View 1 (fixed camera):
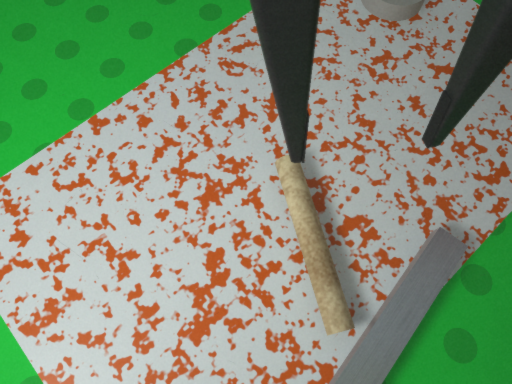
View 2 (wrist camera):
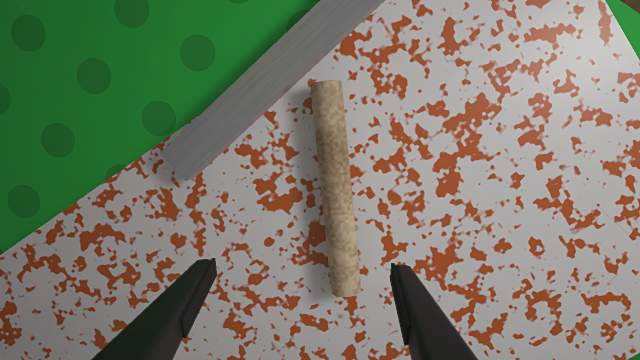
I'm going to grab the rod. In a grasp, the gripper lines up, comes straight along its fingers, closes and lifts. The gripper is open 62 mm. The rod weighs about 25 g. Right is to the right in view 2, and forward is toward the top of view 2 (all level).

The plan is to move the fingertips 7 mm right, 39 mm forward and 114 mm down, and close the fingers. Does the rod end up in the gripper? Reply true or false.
true

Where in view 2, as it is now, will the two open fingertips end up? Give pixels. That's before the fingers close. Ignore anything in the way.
(280, 147) and (376, 149)

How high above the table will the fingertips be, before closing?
9 mm

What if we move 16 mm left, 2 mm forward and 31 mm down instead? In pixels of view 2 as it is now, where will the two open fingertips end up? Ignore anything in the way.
(202, 237) and (343, 241)

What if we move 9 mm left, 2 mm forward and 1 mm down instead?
(193, 259) and (365, 264)
